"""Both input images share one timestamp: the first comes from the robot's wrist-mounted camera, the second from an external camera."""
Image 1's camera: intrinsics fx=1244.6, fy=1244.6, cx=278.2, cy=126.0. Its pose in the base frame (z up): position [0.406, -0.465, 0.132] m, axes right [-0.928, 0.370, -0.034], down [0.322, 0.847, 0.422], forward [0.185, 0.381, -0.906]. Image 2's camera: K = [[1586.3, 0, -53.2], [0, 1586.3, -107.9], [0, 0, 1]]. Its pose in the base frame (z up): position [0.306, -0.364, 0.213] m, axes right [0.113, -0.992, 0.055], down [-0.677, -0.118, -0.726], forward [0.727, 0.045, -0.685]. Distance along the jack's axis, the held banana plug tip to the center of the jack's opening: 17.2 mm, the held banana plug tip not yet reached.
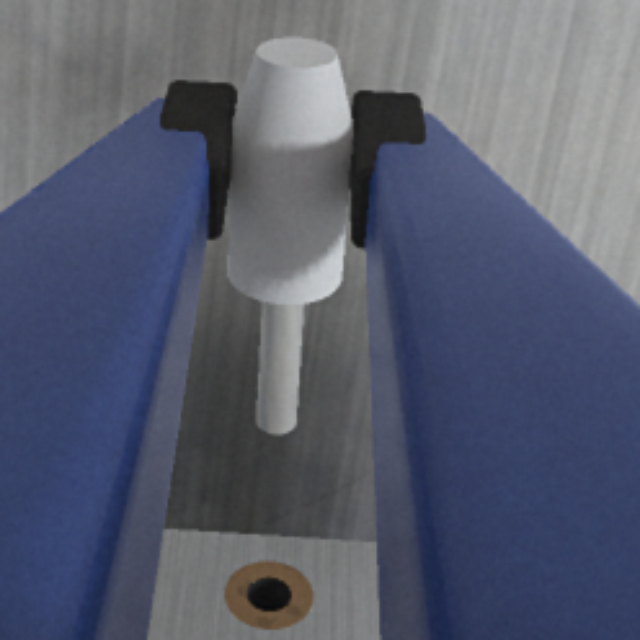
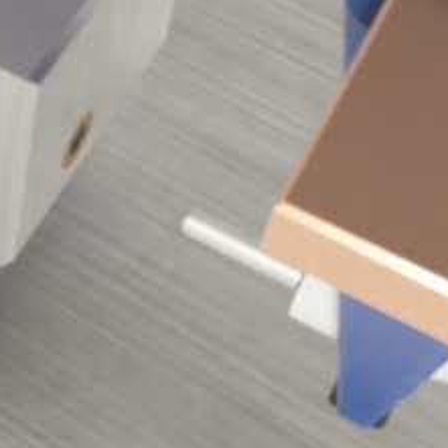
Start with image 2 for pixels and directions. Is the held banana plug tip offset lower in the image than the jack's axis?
Yes

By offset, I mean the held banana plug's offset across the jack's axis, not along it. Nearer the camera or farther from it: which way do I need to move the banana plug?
Nearer the camera.

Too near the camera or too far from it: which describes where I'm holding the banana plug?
Too far from it.
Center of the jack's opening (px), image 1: (269, 594)
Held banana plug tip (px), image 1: (276, 426)
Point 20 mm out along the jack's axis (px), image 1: (279, 438)
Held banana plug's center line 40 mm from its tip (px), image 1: (296, 55)
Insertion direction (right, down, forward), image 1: [-0.05, 0.90, 0.42]
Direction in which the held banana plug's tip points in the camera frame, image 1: [-0.05, 0.90, 0.42]
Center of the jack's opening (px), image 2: (77, 140)
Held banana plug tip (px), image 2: (184, 217)
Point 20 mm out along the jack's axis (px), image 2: (208, 205)
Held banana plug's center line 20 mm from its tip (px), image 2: (320, 285)
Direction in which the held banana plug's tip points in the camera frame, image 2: [-0.86, -0.39, 0.34]
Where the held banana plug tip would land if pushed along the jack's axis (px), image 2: (74, 161)
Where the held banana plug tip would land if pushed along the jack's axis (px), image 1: (268, 556)
